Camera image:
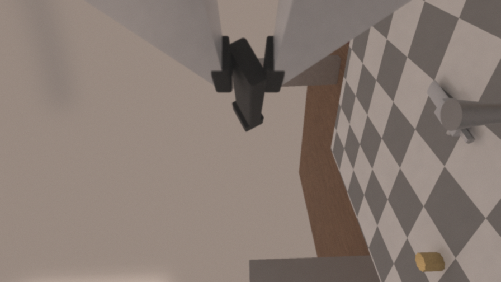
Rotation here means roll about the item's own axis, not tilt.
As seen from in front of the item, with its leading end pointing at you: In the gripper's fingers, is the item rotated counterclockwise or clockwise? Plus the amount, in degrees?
Clockwise, 28°
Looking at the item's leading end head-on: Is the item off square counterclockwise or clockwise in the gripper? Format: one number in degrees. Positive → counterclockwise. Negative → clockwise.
-28
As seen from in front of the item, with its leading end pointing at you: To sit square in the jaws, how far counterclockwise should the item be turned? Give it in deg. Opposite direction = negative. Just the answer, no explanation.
+28
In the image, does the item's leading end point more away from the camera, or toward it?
Away
